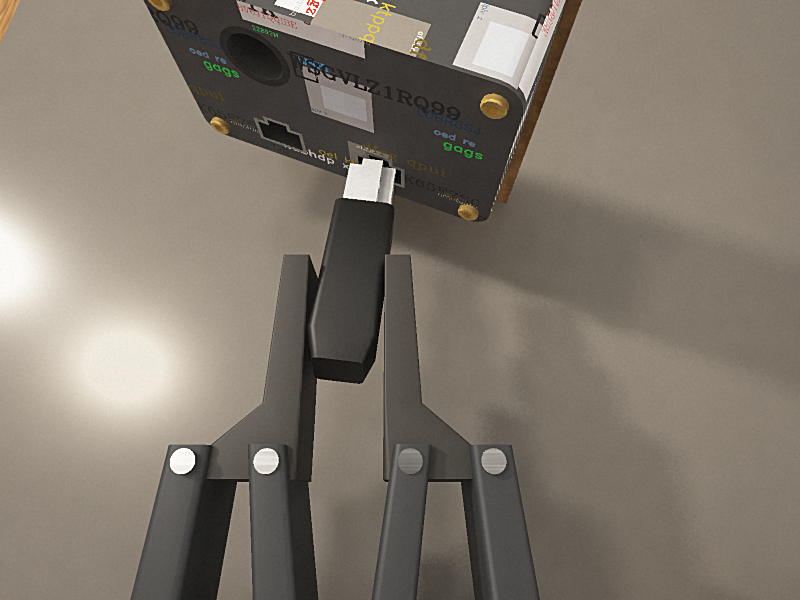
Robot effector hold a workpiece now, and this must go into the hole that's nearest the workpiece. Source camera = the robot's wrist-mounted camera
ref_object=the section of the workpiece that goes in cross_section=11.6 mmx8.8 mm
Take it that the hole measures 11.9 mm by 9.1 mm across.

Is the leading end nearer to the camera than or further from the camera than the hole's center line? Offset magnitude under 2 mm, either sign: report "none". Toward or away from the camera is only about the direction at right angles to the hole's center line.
none
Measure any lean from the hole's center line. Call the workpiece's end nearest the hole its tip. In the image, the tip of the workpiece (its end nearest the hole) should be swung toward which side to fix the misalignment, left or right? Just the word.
right
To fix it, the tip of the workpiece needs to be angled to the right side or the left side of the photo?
It needs to be angled to the right side.
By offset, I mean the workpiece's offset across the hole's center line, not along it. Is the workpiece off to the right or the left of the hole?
It's off to the left.
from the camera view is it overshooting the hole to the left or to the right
to the left
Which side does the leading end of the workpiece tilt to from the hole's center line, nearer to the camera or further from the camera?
further
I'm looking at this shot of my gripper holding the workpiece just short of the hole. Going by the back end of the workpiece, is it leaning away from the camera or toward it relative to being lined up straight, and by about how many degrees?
Toward the camera, 17°
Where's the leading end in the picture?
[372, 174]
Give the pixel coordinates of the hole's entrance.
[379, 170]
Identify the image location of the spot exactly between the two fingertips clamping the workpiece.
[350, 272]
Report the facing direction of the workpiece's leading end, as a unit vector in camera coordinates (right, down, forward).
[0.10, -0.84, 0.53]
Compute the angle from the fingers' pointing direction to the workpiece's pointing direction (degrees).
14
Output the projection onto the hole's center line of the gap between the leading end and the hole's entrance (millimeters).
2
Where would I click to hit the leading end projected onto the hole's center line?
[376, 177]
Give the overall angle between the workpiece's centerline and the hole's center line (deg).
20
